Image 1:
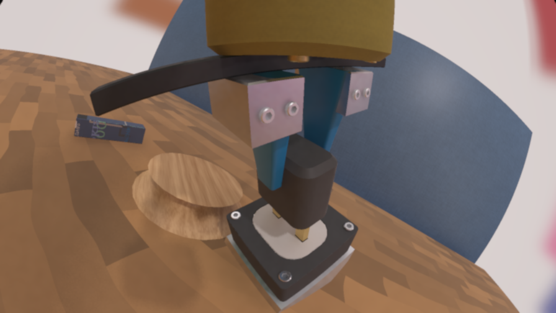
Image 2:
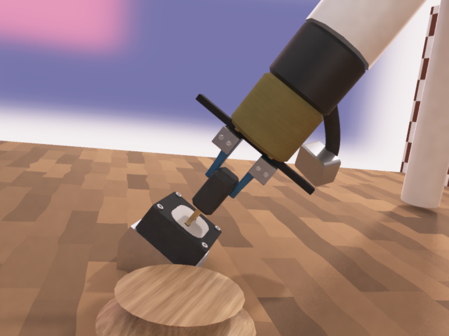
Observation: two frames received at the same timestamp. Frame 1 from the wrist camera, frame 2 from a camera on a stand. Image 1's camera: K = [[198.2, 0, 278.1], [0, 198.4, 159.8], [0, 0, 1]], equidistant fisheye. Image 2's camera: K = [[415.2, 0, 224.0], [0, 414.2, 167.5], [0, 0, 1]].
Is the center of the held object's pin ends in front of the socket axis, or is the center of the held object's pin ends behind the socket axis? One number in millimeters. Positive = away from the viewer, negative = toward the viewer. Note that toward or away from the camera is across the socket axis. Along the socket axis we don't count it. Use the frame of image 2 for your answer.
0.0
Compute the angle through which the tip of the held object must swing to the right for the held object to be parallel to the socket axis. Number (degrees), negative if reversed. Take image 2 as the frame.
0
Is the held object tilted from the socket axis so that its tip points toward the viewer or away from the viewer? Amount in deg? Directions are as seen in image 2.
0°
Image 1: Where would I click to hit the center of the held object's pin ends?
[289, 224]
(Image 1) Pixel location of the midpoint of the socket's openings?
[289, 224]
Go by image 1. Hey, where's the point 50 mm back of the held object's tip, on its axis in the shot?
[293, 153]
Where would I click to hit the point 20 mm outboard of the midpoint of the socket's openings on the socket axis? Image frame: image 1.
[290, 202]
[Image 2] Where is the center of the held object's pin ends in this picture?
[191, 220]
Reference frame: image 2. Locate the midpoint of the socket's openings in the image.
[191, 220]
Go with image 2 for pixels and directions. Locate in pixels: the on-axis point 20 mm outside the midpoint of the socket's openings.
[204, 204]
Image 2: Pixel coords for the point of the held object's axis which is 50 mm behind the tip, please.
[225, 178]
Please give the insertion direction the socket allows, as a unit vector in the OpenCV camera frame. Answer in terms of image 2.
[-0.62, 0.75, 0.24]
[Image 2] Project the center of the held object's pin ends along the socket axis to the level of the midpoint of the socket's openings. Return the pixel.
[191, 220]
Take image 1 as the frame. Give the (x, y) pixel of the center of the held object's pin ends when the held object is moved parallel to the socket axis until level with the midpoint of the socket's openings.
[289, 224]
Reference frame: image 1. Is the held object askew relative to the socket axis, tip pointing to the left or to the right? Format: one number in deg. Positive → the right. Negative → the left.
0
